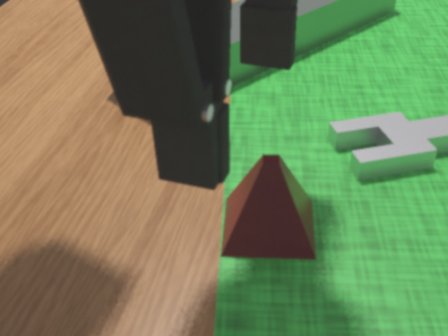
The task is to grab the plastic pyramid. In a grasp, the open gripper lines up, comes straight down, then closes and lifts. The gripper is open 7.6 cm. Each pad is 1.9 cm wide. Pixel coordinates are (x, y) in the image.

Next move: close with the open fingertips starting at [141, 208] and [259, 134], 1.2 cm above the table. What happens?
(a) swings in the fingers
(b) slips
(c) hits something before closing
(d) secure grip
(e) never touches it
e
